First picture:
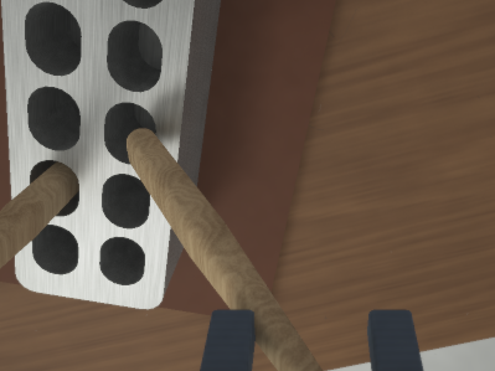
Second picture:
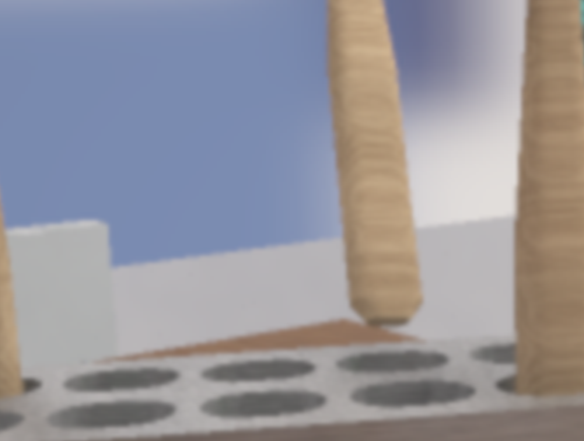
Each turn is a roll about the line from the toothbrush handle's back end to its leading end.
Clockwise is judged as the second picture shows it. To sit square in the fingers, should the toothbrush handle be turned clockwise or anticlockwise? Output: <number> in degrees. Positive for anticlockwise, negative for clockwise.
-2
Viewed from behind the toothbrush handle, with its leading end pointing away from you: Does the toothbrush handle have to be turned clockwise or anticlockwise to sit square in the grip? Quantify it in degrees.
anticlockwise, 2°
